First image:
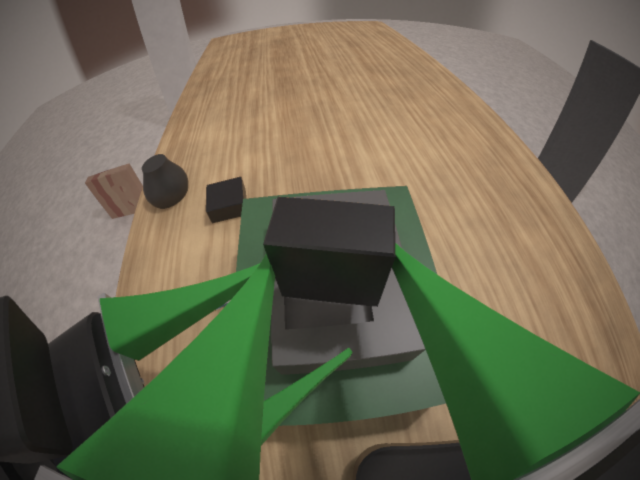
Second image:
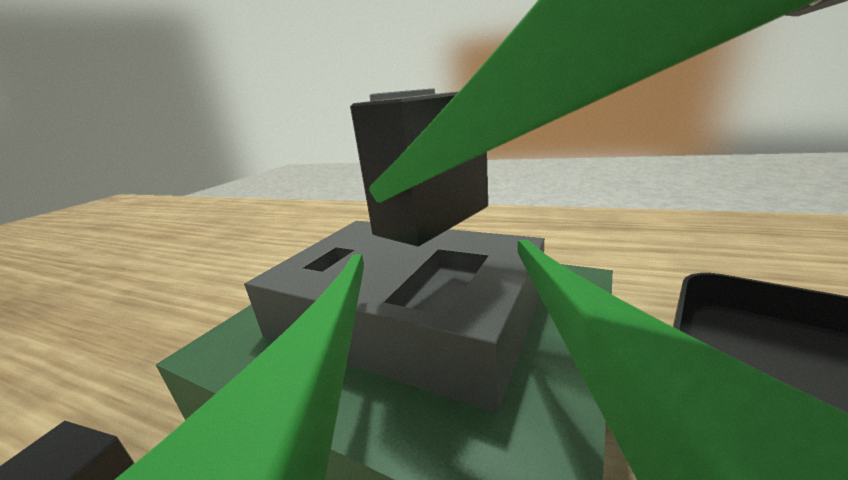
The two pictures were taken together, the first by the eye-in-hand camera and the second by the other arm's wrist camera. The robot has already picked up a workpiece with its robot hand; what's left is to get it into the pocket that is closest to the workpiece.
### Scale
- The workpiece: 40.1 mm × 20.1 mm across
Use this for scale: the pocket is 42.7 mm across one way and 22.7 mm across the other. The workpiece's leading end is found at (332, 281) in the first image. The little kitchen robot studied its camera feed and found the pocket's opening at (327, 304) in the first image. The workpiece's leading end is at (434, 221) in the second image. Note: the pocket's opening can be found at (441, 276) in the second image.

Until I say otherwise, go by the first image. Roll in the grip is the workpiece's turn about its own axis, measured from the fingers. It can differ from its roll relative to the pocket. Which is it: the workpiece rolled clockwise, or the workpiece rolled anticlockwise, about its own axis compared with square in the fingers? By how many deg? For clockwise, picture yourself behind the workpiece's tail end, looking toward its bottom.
Clockwise, 13 deg
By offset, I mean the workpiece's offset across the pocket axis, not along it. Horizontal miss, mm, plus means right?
2.3 mm
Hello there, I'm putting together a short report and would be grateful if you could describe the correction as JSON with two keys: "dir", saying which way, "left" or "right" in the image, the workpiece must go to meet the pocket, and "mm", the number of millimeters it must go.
{"dir": "left", "mm": 2.3}
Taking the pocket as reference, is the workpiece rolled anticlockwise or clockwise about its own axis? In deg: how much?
Clockwise, 13 deg
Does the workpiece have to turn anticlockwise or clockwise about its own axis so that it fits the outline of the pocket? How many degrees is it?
Anticlockwise, 13 deg
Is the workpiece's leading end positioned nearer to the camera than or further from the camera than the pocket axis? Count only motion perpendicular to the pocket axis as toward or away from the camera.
Further
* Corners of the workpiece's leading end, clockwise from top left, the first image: (292, 258), (377, 267), (375, 305), (284, 295)
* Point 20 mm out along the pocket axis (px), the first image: (326, 286)
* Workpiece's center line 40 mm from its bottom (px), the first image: (331, 223)
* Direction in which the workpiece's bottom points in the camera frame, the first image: [0.03, 0.57, 0.82]
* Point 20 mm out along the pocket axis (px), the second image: (436, 225)
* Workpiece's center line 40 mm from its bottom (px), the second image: (422, 98)
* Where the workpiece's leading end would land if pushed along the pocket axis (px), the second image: (439, 272)
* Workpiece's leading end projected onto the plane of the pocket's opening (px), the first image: (332, 300)
